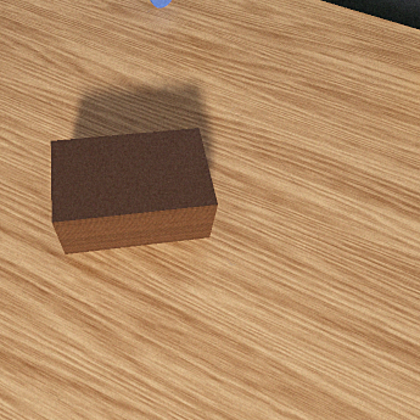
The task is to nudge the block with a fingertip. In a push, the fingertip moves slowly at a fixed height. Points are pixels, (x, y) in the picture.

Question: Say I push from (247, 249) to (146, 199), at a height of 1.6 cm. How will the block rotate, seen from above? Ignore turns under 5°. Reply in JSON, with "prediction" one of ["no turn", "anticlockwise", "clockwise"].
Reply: {"prediction": "anticlockwise"}
